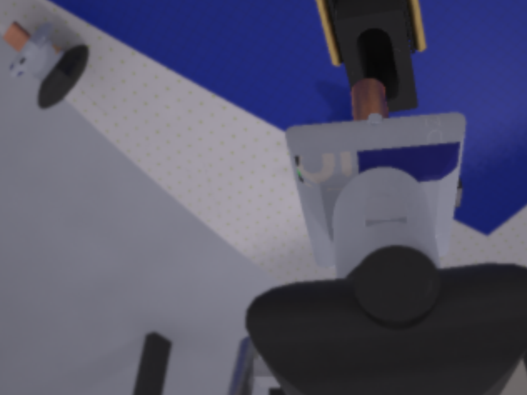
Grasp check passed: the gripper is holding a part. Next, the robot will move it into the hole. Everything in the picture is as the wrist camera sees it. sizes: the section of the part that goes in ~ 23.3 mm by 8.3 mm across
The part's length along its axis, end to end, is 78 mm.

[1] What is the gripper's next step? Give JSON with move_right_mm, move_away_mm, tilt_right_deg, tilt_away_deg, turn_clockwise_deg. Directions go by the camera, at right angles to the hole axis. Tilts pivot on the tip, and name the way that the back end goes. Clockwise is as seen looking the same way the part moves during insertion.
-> {"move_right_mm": 3.1, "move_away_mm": -0.7, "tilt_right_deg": -3, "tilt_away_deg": -8, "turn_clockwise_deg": -8}
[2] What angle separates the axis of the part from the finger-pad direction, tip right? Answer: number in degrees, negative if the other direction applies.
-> -3
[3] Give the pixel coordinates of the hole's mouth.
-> (378,66)
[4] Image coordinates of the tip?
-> (368,110)
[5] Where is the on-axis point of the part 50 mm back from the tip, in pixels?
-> (389,288)
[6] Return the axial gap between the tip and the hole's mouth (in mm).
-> 19 mm
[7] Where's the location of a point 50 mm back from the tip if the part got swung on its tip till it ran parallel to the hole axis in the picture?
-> (374,270)
